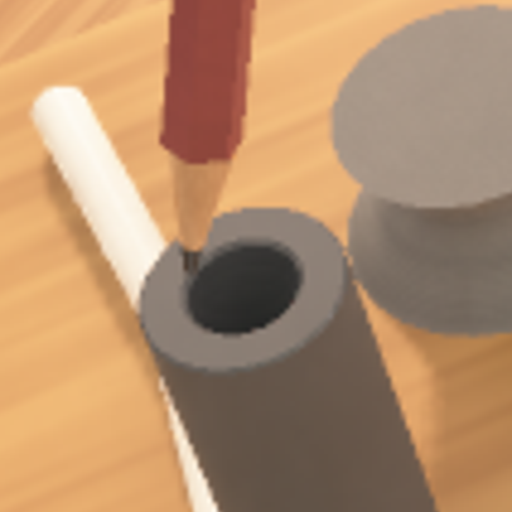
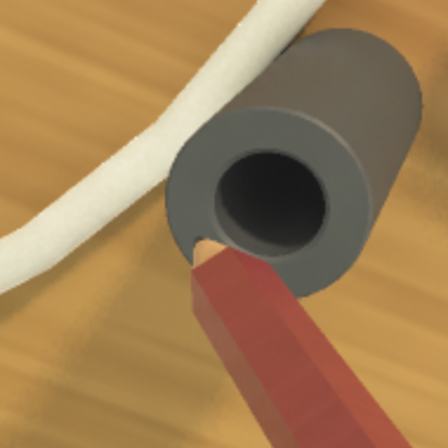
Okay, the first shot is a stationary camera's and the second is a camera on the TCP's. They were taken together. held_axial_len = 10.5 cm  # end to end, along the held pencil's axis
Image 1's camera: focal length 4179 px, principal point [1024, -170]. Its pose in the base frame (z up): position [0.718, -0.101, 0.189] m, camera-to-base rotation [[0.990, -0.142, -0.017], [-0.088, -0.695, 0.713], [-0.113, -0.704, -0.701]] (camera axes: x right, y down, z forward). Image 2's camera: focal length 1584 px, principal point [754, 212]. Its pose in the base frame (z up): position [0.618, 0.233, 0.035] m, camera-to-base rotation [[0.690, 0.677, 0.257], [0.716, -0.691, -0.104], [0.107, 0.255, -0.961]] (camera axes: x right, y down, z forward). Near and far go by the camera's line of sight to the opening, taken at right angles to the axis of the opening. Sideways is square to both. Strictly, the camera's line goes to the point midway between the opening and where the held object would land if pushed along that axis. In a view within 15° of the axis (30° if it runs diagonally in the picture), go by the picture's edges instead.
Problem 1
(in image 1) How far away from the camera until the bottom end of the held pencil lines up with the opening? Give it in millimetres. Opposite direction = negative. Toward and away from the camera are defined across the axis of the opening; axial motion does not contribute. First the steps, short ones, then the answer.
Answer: Image 1: leading end at [189, 275], opening at [242, 286]
Image 2: leading end at [198, 240], opening at [269, 206]
Let g be the gap along the axis, d the offset away from image 1's camera, and s the offset to the right in image 1
s ≈ -4.4 mm
In image 1 it looks 2.9 mm out along the axis: 0.67 g + 0.74 d + 0.01 s = 2.9
In image 2 it looks 6.9 mm out along the axis: 0.31 g - 0.93 d - 0.19 s = 6.9
Solving: g = 8.5 mm, d = -3.7 mm
So: +3.7

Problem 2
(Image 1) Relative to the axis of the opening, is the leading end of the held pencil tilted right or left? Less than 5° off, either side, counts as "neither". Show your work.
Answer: Leading end at [189, 275]
30 mm back along its center line: [211, 23]
If it were straight, that would be at [109, 77]
The difference has a component of 115.0 px right
At about 10.66 px/mm, that's 115.0 / 10.66 = 10.8 mm
Its back end leans asin(10.8 / 30) = 21° that way, so its leading end points left
So: Left

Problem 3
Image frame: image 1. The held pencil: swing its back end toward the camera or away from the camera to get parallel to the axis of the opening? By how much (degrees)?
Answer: Toward, 9°
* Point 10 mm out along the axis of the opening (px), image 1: [217, 224]
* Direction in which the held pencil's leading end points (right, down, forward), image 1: [-0.16, 0.87, 0.47]
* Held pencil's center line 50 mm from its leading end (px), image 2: [321, 421]
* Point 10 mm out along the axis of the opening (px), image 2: [250, 230]
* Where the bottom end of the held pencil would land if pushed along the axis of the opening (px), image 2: [216, 218]
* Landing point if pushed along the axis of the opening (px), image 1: [210, 328]

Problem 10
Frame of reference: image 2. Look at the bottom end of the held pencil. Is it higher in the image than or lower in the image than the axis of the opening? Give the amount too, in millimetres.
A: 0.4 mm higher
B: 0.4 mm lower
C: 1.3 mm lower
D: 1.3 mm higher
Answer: C

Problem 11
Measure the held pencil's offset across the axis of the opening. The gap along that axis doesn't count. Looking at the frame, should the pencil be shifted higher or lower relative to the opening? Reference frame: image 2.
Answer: Higher
